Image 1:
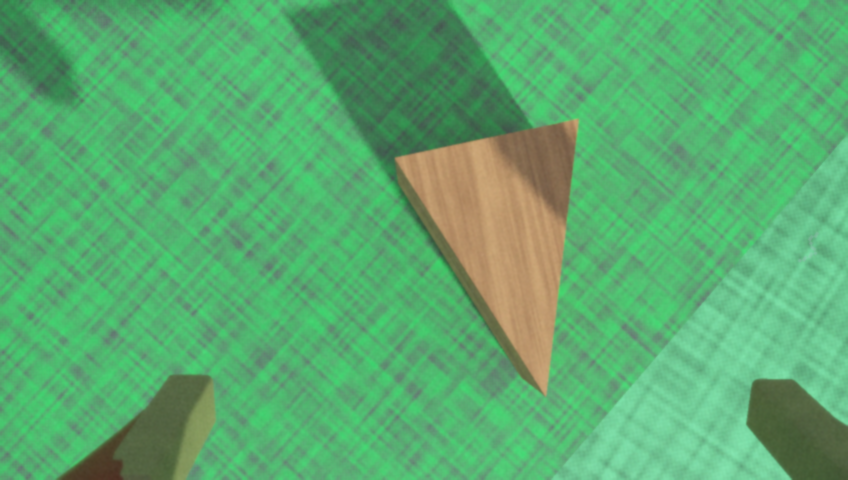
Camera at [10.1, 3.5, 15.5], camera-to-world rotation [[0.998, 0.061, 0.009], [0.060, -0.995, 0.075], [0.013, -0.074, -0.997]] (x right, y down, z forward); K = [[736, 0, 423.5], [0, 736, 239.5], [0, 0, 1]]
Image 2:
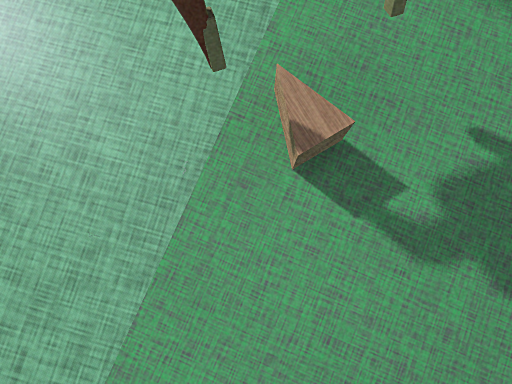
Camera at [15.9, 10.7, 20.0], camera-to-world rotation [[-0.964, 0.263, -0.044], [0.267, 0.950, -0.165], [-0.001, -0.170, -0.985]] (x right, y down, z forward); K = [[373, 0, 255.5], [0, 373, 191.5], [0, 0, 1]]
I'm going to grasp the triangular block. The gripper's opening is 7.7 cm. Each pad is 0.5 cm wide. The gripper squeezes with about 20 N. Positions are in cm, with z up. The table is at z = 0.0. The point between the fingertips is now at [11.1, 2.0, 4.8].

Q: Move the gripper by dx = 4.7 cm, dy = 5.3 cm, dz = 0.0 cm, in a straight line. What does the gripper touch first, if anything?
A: Nothing

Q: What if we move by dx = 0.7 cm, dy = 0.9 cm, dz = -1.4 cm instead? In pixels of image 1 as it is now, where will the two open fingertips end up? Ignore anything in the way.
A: [288, 331] and [754, 335]

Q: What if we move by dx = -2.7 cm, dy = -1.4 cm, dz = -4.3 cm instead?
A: [133, 431] and [517, 433]

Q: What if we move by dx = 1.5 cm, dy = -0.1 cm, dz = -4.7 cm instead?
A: [350, 377] and [718, 380]

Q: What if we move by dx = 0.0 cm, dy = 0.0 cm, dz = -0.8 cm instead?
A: [228, 391] and [724, 395]

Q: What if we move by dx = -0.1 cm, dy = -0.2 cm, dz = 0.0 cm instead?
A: [203, 411] and [736, 415]
